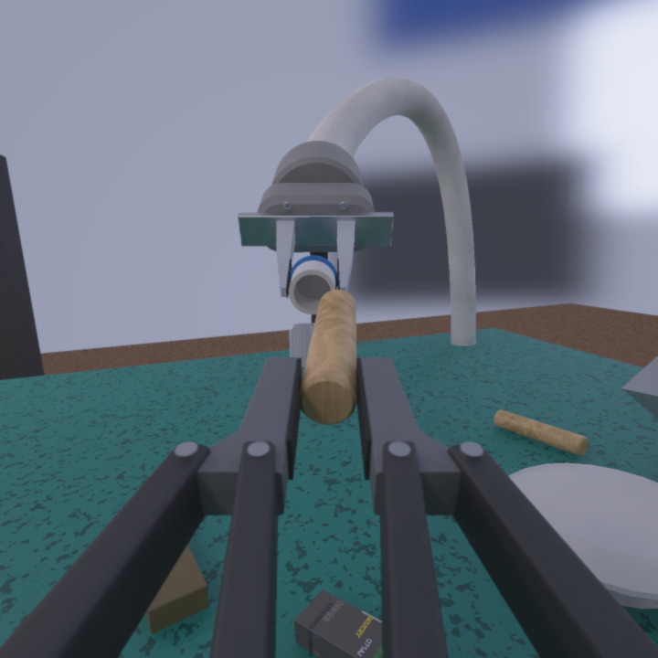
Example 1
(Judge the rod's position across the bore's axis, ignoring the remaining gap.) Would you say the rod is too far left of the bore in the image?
No
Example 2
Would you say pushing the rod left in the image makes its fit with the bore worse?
No
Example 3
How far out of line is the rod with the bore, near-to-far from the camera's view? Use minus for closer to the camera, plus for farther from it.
+4.3 mm
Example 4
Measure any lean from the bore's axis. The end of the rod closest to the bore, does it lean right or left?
It leans right.
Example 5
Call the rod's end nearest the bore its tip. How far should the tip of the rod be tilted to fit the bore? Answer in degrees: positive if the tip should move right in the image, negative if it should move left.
-3°
